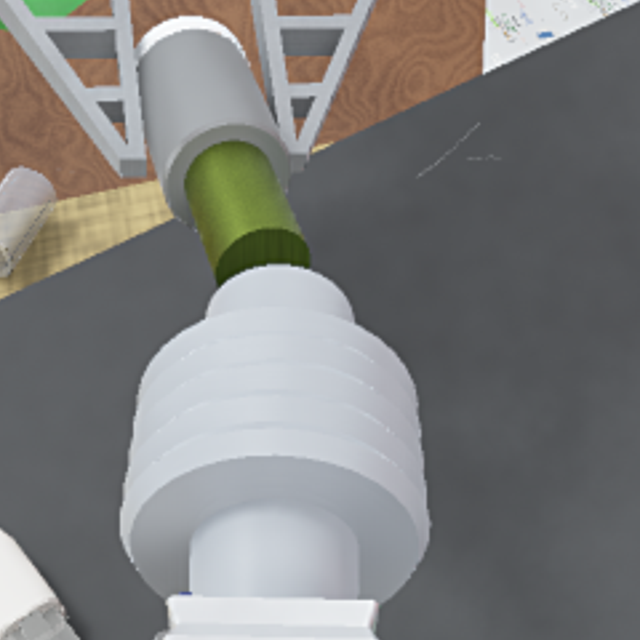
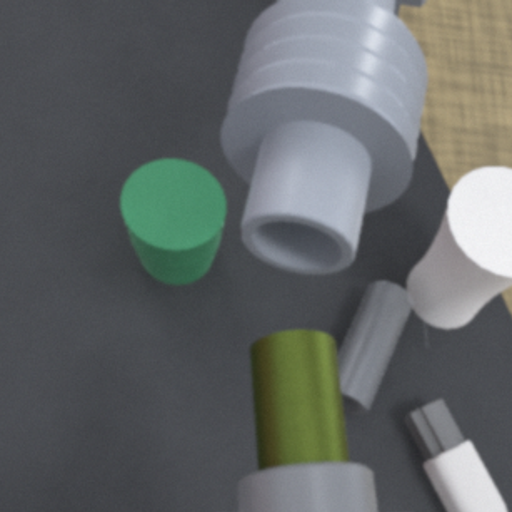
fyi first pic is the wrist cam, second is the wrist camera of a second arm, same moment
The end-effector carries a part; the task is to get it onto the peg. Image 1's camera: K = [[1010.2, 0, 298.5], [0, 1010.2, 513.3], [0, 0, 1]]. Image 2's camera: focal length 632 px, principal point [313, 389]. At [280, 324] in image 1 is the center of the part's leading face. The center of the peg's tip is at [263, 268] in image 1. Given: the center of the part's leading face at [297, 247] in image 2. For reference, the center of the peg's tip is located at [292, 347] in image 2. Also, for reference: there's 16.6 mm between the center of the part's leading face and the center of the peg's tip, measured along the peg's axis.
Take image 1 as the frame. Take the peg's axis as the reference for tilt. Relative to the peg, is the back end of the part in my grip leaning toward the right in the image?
No
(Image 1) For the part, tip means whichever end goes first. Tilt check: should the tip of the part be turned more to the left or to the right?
left
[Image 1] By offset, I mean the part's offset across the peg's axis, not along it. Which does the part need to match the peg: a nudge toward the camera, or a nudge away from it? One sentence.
It needs a nudge away from the camera.
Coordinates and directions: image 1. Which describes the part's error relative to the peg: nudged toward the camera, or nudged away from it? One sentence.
It's nudged toward the camera.
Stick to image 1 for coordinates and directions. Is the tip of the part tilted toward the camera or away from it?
away
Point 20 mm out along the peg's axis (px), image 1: [300, 362]
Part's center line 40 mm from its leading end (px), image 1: [274, 563]
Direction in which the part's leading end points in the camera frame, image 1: [0.00, -0.77, 0.64]
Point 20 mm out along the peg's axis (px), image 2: [283, 243]
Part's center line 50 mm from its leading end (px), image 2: [347, 18]
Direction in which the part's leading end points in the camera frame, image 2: [-0.19, 0.94, -0.28]
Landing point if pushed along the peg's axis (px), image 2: [306, 336]
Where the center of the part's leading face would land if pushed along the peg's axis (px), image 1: [249, 247]
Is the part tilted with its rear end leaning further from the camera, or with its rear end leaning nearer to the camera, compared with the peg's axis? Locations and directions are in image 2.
Nearer
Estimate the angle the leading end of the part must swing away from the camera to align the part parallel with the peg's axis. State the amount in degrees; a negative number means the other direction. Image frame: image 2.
-2
